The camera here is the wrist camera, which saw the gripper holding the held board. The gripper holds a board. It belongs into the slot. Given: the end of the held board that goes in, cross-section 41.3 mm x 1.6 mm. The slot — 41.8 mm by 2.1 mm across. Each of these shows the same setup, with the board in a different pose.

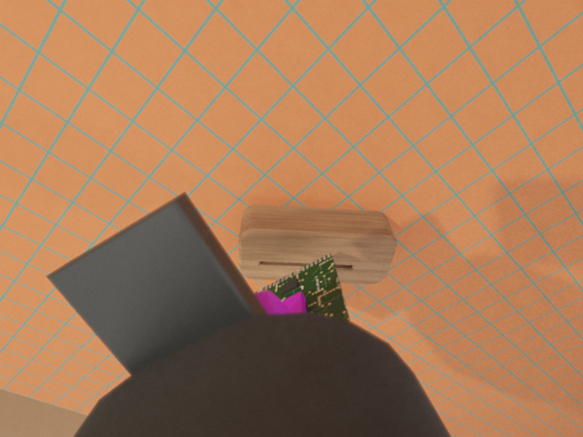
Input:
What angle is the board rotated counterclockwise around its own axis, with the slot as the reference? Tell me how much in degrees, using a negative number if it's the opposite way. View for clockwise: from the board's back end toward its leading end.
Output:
34.2

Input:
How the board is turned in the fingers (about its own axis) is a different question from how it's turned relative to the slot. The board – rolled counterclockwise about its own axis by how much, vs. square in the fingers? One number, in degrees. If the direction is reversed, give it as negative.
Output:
-0.7

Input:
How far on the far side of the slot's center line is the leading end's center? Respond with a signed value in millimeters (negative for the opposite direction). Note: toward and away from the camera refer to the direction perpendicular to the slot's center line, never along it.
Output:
-3.3

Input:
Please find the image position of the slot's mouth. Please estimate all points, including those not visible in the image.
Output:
[306, 266]

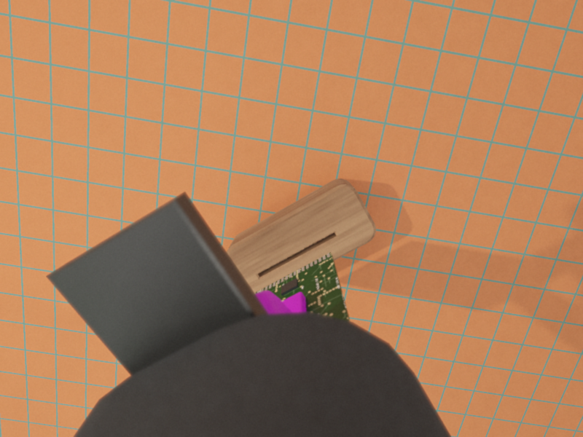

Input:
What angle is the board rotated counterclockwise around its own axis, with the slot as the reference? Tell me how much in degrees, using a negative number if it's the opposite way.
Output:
0.0

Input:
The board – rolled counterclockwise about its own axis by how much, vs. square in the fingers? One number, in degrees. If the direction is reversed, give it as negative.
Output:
0.0

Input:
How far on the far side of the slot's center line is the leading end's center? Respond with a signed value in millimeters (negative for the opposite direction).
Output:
2.9

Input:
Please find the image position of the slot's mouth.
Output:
[296, 255]

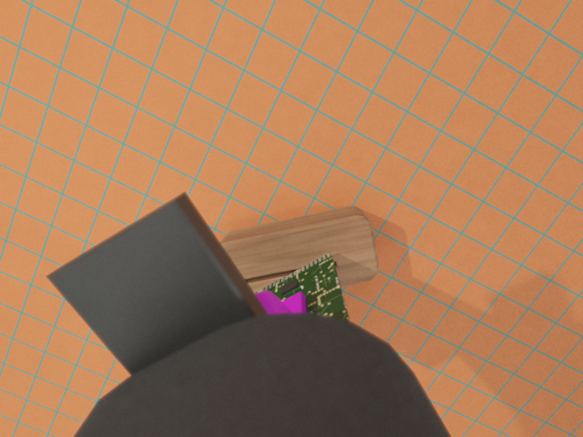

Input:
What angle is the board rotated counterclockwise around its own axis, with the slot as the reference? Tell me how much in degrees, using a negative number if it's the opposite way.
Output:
17.9

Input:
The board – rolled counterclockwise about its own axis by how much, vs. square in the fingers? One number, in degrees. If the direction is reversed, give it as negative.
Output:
0.0

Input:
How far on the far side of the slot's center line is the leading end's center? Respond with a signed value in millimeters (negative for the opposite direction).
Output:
0.0

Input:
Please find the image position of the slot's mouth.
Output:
[289, 273]

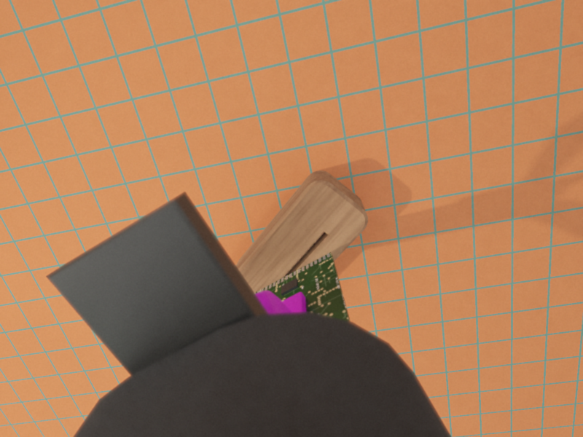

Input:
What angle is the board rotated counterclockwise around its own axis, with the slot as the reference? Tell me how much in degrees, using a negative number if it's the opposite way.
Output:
-21.5

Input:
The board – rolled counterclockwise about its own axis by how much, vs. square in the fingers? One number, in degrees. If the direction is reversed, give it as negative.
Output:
0.0

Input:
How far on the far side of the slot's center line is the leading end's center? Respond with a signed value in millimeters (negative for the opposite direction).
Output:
0.5

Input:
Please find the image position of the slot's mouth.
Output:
[296, 267]

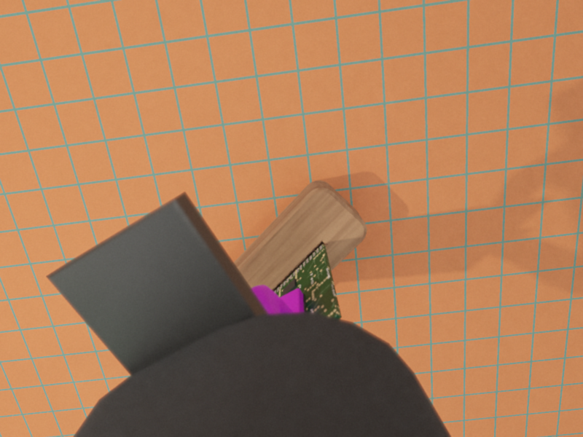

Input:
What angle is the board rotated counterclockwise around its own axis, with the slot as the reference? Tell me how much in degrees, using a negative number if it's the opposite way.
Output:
0.0

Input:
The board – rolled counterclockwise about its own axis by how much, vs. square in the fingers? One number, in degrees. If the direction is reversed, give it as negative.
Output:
16.8

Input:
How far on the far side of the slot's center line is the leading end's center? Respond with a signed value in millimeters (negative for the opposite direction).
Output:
0.0

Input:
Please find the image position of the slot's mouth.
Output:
[290, 276]

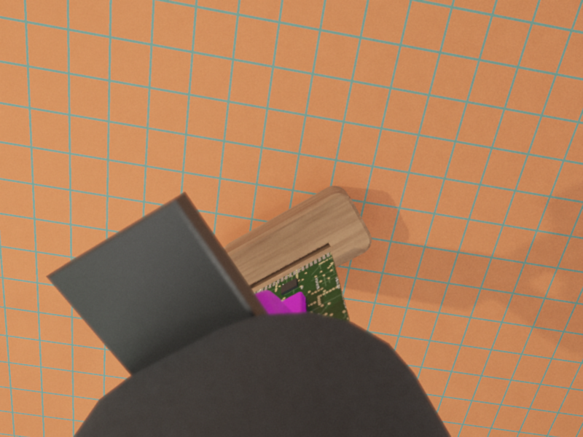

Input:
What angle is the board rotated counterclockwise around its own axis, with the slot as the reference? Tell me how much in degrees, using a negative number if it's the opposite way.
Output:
0.0

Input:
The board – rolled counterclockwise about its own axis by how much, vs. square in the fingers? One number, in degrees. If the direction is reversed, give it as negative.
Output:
0.0

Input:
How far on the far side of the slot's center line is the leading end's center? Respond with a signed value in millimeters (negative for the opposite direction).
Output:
0.0

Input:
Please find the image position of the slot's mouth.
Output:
[289, 267]

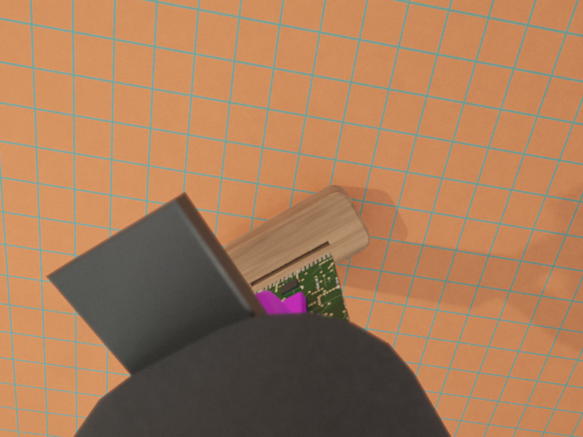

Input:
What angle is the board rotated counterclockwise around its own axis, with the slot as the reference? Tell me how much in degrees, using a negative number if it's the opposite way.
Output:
0.0

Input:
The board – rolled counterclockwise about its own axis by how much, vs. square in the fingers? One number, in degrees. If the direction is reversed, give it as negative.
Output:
0.0

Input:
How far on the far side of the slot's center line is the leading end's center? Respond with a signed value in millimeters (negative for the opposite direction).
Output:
0.0

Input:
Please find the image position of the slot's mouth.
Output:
[289, 264]

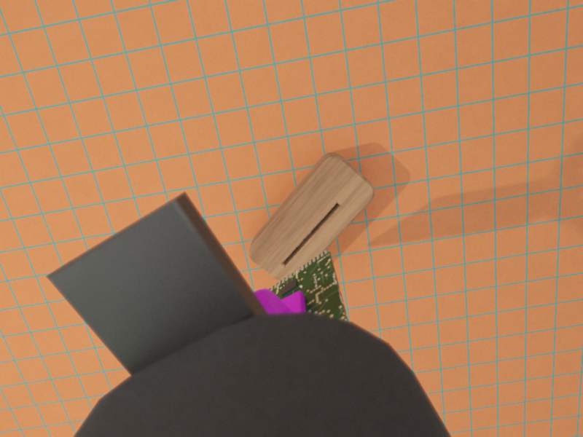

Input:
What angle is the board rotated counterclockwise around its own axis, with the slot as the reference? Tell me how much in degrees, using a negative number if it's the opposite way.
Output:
-13.2

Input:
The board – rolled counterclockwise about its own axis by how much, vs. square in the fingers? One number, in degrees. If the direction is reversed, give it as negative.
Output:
6.3

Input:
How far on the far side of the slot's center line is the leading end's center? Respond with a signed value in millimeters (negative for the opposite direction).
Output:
8.0

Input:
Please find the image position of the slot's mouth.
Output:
[310, 235]
